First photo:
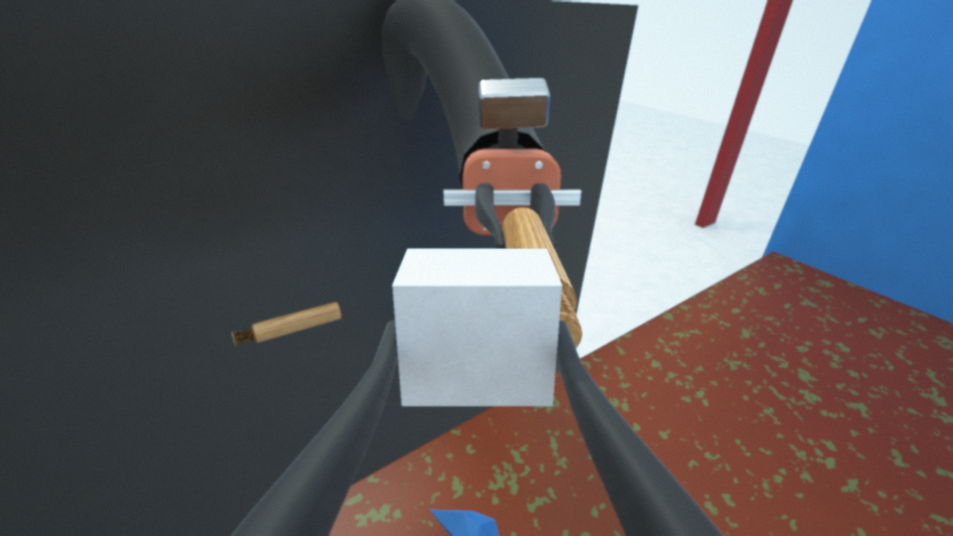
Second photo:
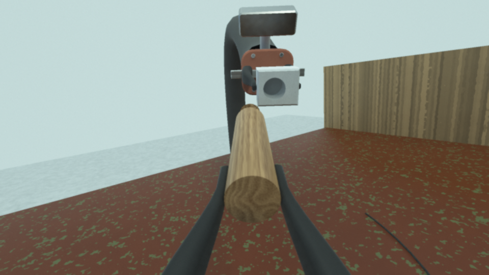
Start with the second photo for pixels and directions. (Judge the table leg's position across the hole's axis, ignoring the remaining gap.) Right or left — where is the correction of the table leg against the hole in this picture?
Right

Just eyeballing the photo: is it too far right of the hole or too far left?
It's too far left.

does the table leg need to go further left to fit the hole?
no

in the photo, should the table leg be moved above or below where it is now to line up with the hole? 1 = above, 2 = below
1

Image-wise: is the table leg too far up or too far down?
Too far down
